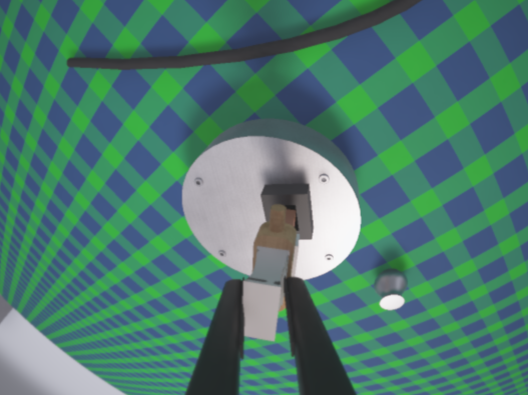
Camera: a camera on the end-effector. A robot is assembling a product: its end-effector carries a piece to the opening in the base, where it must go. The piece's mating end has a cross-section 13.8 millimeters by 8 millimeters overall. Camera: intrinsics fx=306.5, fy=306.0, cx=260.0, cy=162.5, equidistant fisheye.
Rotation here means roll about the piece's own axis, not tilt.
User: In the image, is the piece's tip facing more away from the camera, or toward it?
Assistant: away
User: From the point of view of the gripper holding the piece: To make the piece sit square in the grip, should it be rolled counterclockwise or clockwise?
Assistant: counterclockwise
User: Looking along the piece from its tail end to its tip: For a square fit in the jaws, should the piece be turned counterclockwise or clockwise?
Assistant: counterclockwise
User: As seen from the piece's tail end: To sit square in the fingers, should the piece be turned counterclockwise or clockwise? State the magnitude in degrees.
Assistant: counterclockwise, 5°
